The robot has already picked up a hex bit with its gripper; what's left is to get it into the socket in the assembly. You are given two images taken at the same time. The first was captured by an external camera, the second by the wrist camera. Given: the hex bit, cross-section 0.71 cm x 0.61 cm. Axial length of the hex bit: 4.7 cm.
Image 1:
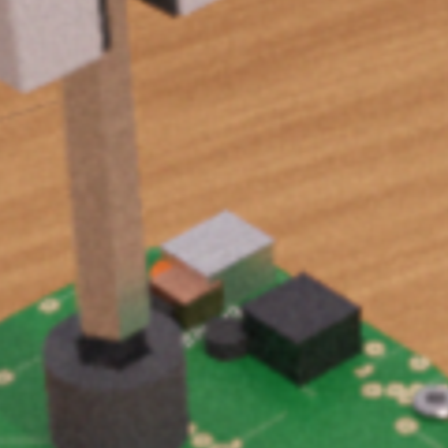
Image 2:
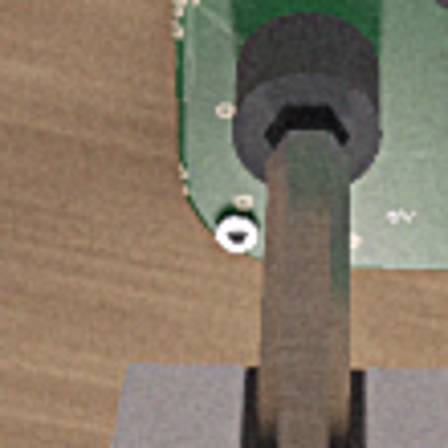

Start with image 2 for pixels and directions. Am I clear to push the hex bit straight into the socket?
Yes. It's lined up and straight, so slide it straight in.
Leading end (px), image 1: (113, 320)
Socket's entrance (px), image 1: (113, 346)
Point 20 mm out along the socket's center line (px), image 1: (98, 164)
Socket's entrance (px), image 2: (306, 135)
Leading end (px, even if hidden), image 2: (309, 157)
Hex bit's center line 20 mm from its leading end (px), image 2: (305, 309)
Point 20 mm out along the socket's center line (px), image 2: (304, 284)
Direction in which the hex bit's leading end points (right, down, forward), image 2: [0.00, -0.70, 0.72]
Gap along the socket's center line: 2.9 mm
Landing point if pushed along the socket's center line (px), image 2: (309, 137)
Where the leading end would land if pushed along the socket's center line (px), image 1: (115, 346)
